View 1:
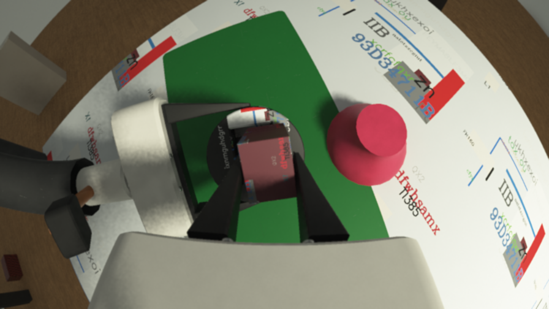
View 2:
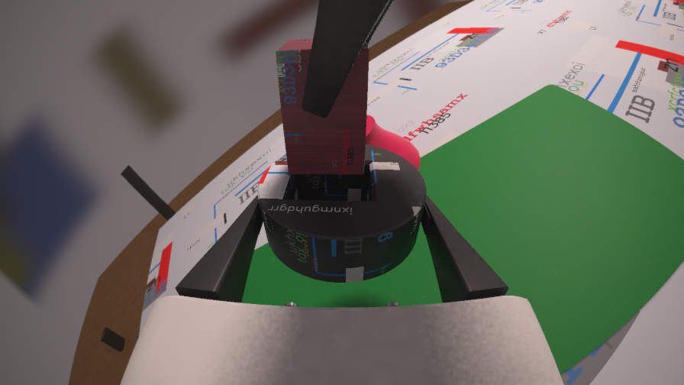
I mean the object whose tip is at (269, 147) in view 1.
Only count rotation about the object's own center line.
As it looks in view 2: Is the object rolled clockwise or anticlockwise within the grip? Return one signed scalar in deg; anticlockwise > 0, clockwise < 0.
10
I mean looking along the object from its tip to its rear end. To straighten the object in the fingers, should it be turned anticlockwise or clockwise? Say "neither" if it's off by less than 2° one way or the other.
Anticlockwise
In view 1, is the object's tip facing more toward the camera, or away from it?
Away
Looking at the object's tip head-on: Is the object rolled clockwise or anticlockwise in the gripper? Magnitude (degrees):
10° clockwise
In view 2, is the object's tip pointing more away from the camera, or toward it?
Away
